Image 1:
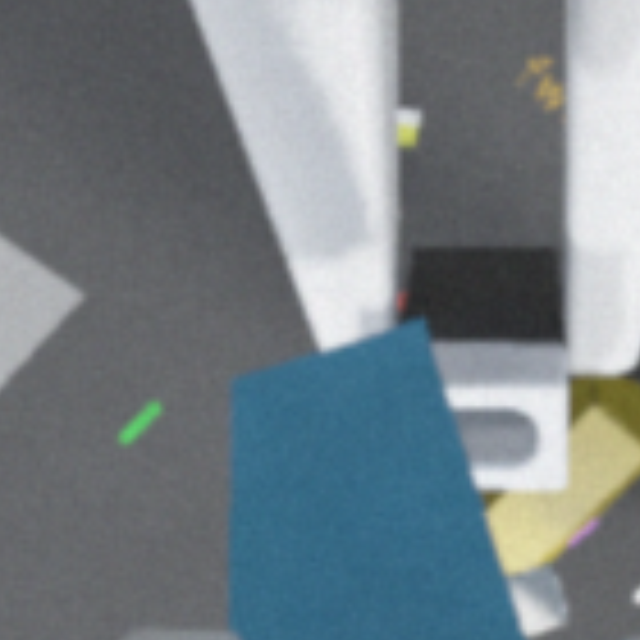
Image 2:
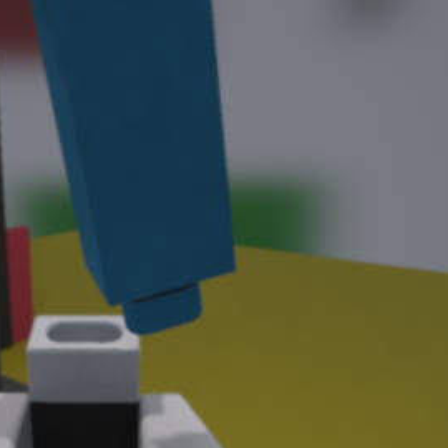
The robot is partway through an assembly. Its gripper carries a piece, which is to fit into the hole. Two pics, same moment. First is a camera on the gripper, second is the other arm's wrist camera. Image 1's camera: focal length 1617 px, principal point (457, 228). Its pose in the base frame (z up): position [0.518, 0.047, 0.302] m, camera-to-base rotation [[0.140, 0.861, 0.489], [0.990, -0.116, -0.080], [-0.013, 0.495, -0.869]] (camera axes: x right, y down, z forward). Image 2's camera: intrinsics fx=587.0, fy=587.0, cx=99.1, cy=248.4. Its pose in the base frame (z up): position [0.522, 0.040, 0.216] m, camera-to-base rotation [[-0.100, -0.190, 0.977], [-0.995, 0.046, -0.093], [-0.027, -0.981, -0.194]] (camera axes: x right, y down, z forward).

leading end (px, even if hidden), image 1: (345, 382)
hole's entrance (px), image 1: (477, 437)
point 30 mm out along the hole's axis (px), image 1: (466, 634)
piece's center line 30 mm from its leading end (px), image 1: (373, 552)
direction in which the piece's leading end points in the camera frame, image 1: [-0.13, -0.28, 0.95]
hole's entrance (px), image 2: (84, 331)
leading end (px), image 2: (164, 319)
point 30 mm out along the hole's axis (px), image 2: (80, 123)
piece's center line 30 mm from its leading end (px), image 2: (127, 82)
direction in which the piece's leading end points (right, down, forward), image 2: [0.17, 0.90, 0.41]
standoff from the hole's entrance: 6.3 mm
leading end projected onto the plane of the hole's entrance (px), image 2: (162, 362)
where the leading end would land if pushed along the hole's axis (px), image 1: (352, 351)
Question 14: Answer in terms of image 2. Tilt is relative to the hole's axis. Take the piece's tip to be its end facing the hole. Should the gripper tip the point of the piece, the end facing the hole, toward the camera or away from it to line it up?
Toward the camera
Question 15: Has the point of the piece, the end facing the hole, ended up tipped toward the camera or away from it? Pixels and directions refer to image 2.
Away from it
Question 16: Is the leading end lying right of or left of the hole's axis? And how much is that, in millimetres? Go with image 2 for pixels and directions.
right, 10.8 mm
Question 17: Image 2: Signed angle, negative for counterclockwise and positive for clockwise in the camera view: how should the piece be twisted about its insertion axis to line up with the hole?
16°
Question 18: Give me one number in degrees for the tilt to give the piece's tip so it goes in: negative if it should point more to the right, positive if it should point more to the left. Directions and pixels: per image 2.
+9°
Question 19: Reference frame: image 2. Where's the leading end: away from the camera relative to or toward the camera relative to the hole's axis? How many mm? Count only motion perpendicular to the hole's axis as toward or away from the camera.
toward, 8.0 mm
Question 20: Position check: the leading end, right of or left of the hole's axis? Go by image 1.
left
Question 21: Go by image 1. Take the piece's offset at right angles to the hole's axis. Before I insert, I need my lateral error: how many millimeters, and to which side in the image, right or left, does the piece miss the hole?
11.8 mm, left
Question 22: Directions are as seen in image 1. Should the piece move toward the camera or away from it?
away
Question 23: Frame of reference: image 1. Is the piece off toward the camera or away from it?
toward
